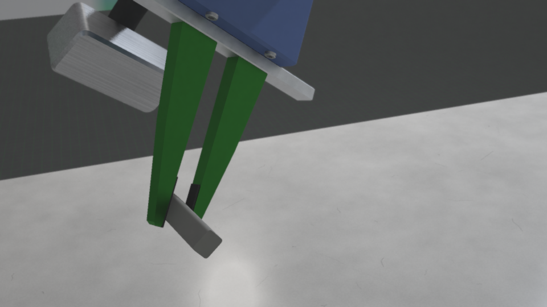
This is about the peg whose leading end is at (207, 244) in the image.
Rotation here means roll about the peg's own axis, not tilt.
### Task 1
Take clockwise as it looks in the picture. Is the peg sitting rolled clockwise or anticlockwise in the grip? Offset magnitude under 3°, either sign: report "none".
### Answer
Clockwise

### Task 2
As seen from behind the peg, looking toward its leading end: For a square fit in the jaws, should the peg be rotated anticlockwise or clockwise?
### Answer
Clockwise

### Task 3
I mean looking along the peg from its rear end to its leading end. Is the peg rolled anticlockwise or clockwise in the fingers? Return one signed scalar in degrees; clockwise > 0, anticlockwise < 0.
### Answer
-16
